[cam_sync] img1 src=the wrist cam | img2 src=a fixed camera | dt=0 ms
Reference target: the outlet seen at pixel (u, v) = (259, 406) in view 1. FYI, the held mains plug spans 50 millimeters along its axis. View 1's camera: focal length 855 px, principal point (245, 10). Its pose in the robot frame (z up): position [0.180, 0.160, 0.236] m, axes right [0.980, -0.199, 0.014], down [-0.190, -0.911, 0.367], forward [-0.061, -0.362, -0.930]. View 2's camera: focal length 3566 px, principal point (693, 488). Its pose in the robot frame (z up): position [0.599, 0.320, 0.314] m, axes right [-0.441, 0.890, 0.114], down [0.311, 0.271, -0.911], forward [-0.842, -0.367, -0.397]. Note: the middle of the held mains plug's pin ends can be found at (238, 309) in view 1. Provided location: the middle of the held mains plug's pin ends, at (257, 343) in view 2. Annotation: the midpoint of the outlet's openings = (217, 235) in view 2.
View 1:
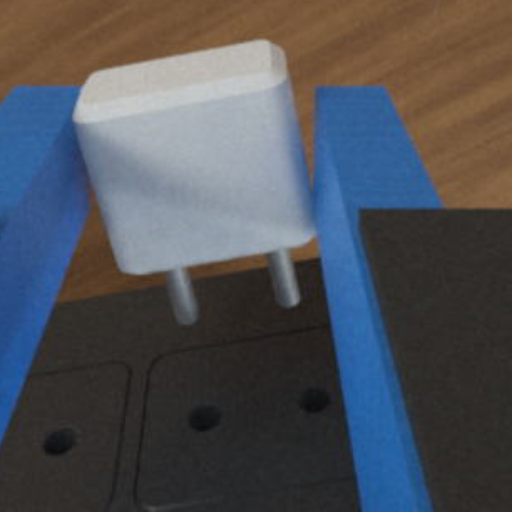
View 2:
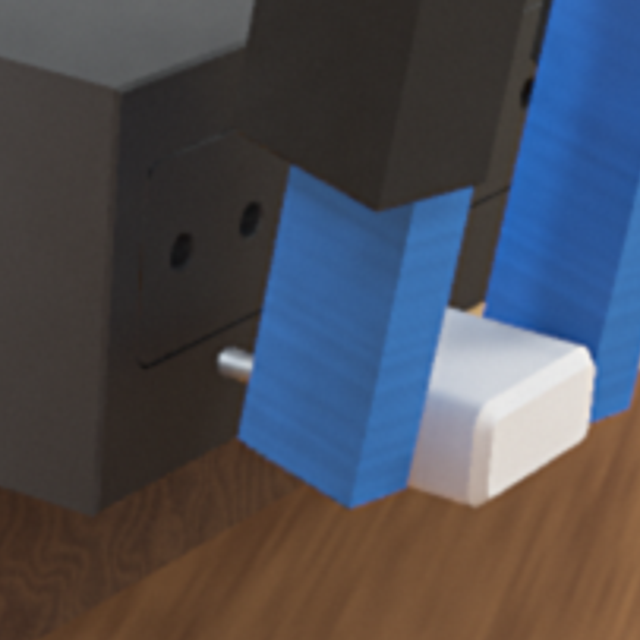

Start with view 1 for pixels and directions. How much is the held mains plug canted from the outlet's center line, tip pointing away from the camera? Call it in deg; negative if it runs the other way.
0
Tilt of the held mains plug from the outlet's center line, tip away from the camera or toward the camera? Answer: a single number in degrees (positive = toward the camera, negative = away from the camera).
0
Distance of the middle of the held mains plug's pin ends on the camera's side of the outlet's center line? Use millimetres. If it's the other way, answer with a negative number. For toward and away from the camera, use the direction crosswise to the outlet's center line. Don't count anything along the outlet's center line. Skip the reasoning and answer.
-16.4
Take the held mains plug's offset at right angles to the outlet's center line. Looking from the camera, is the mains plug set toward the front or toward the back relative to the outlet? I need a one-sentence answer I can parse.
It is set toward the back.
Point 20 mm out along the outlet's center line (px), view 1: (235, 315)
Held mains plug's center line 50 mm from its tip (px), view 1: (177, 71)
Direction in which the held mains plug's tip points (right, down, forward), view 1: [0.20, 0.91, 0.36]
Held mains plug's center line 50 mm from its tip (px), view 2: (541, 429)
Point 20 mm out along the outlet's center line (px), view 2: (329, 268)
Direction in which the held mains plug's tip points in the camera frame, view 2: [-0.89, -0.27, 0.37]
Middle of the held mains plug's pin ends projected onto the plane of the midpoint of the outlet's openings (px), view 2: (218, 331)
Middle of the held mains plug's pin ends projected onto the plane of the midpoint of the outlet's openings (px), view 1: (246, 339)
